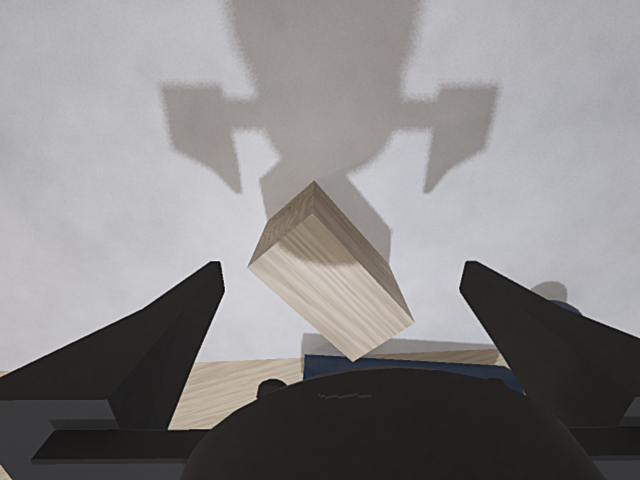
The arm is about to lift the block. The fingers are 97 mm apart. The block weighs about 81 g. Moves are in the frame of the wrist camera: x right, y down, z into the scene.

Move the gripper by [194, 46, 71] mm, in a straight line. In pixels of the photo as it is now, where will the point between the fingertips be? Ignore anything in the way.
[634, 332]

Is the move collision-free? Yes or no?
No
